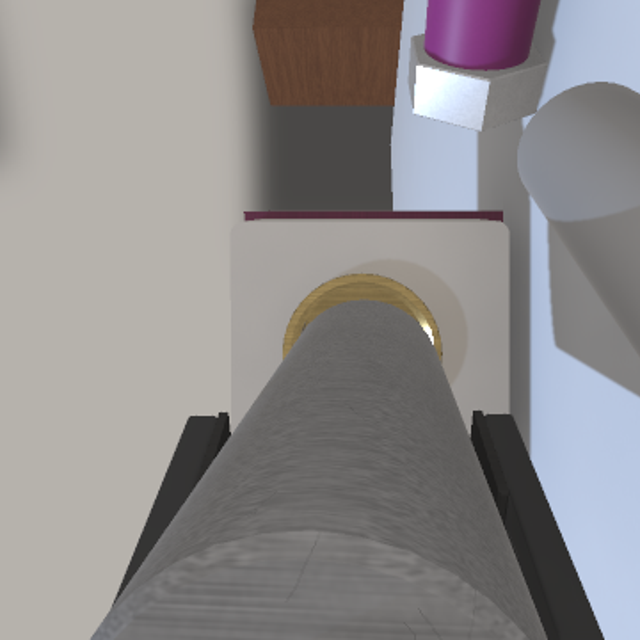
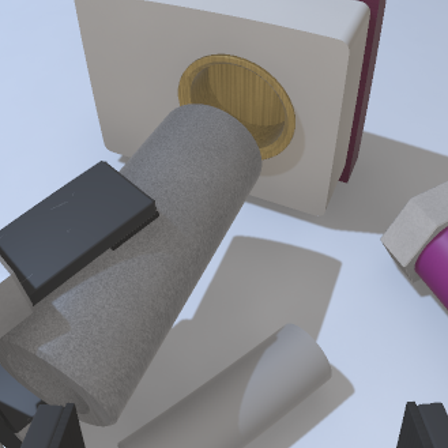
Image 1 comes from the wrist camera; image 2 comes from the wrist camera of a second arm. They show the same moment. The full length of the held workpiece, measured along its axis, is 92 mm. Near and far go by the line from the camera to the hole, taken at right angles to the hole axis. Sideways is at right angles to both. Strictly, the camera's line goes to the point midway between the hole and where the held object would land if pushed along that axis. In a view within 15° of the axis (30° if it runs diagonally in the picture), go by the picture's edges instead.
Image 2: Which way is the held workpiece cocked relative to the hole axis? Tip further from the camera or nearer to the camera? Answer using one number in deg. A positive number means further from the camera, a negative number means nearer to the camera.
3

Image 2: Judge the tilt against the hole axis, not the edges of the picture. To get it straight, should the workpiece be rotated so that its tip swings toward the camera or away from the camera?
Toward the camera

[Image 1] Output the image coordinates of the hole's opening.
[362, 354]

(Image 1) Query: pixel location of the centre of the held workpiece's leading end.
[364, 375]

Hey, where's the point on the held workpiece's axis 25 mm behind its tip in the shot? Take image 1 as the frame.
[359, 415]

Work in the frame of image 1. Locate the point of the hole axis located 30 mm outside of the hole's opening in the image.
[363, 392]

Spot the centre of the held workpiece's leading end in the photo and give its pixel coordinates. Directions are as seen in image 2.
[209, 151]

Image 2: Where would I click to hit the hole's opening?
[233, 111]

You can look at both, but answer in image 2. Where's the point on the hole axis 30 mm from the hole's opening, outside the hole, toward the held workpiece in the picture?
[195, 164]

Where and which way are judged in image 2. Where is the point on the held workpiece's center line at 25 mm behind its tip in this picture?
[174, 200]

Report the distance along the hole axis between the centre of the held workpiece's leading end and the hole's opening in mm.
21.9 mm

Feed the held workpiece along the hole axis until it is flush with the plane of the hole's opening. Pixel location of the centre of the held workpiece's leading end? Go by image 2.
[236, 113]

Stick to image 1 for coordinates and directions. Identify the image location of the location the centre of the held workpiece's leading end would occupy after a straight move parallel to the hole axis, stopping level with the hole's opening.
[363, 350]

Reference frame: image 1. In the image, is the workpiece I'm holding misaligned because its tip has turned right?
Yes

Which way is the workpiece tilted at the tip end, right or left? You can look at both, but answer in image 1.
Right
